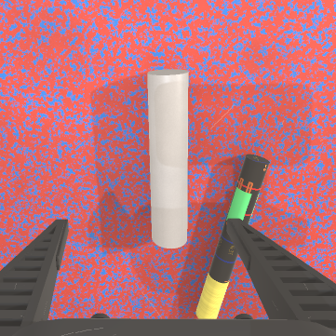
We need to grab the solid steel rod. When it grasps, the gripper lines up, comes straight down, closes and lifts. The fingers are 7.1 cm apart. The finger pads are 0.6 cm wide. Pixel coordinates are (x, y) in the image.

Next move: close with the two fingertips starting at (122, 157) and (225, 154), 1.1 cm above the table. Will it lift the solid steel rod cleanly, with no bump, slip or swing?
Yes.
